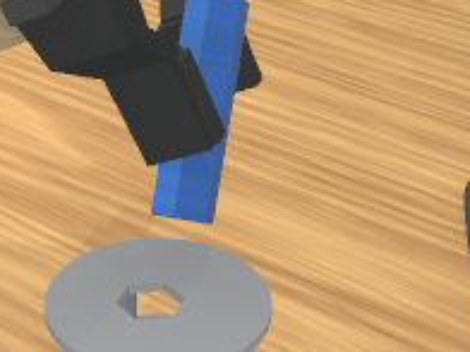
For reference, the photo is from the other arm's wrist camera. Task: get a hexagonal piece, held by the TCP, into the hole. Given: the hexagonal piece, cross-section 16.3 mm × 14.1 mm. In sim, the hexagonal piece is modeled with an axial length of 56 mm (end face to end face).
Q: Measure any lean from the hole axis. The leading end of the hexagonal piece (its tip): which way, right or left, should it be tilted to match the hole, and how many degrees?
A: Right, 9°
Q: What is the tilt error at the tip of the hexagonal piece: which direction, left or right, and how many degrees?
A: Left, 9°
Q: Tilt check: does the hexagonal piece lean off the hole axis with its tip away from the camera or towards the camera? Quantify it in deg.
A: 30 deg towards
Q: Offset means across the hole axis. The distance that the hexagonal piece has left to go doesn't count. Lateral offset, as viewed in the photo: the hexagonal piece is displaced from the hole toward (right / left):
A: Right
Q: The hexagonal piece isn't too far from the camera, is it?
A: Yes, it is.
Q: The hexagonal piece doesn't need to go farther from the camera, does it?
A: No, it doesn't.
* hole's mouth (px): [150, 300]
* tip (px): [182, 219]
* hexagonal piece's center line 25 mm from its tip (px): [198, 120]
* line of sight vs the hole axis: 54 deg
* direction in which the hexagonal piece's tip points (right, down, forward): [-0.16, 0.99, -0.02]
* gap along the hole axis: 12.4 mm
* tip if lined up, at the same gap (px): [150, 256]
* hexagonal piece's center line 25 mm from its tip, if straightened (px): [183, 129]
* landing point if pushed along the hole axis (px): [181, 261]
